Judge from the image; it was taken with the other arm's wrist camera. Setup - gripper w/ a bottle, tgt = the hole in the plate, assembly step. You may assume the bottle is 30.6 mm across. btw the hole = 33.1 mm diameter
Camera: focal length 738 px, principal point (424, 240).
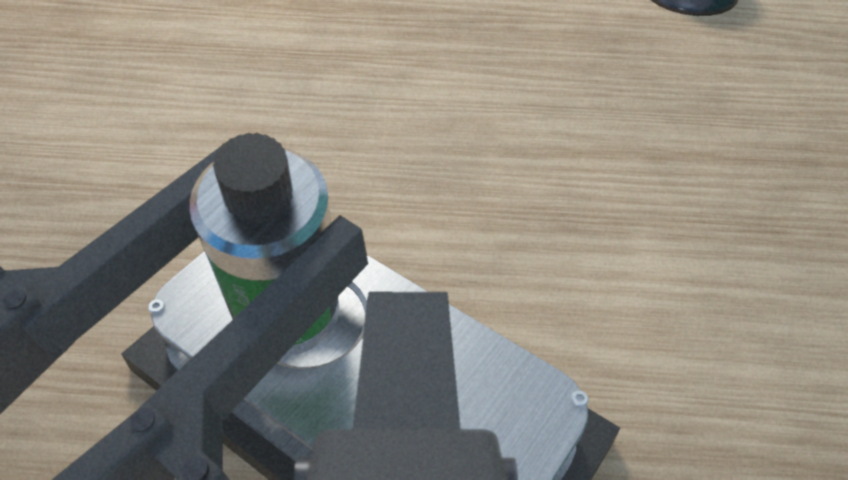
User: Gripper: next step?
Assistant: Swing the bottle's back end 10 degrees to the far side, pivoting on its lower end. Shift the bottle 0.6 cm right. Then push it straight in.
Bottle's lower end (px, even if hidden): (287, 309)
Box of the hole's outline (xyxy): [253, 272, 364, 364]
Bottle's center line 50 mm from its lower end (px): (264, 217)
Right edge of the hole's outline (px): (363, 304)
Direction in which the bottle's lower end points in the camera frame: [-0.05, 0.51, 0.86]
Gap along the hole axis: 0.7 cm
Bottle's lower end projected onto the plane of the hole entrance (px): (289, 322)
